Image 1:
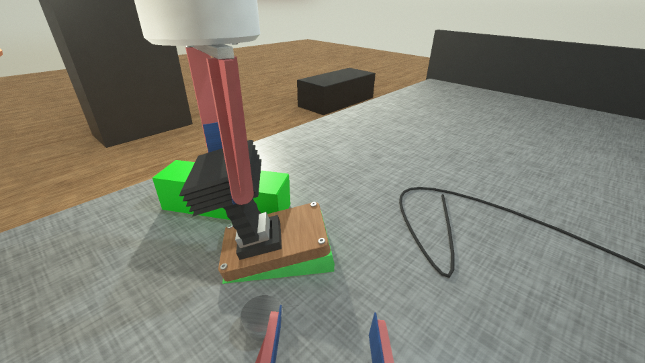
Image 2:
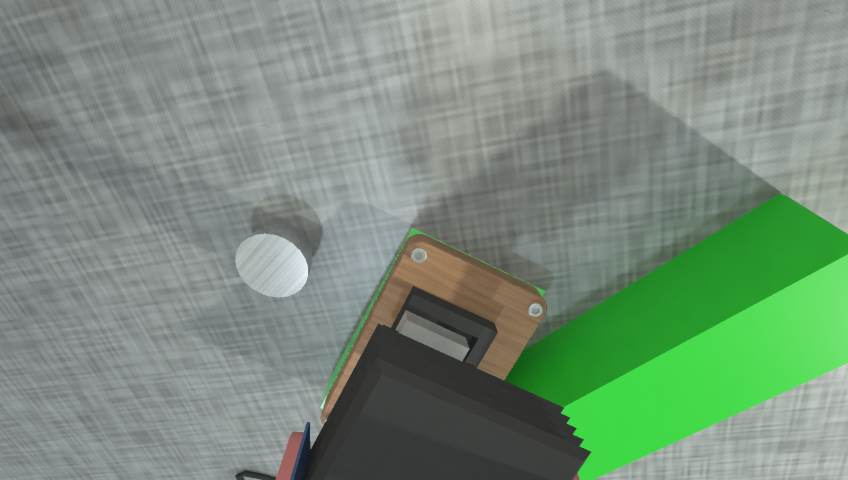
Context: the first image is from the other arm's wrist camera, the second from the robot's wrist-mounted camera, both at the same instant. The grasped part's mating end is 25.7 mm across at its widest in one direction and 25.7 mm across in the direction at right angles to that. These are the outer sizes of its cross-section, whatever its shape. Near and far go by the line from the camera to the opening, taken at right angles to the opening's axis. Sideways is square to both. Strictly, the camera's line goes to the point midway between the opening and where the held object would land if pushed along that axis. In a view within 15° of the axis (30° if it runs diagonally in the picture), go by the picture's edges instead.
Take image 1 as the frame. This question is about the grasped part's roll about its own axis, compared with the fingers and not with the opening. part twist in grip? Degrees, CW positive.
+22°

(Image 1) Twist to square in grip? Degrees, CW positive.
-22°

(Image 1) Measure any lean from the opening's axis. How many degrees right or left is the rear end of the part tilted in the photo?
3° left.

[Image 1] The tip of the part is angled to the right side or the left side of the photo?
It is angled to the right side.

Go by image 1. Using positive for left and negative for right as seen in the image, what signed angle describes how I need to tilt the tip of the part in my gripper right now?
3°

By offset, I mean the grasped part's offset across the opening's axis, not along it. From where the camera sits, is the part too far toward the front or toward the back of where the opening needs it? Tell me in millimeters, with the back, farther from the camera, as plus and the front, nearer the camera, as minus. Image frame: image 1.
-6.3 mm

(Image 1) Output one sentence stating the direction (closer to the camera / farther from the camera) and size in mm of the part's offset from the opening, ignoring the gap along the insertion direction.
The part is 6.3 mm closer to the camera.

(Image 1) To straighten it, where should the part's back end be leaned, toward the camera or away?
It should be leaned toward the camera.

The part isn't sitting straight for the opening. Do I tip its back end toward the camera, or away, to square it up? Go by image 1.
Toward

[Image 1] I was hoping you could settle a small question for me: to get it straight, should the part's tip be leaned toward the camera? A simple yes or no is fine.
No

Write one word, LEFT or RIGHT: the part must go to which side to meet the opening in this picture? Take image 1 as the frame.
RIGHT

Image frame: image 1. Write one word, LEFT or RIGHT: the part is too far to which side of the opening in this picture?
LEFT
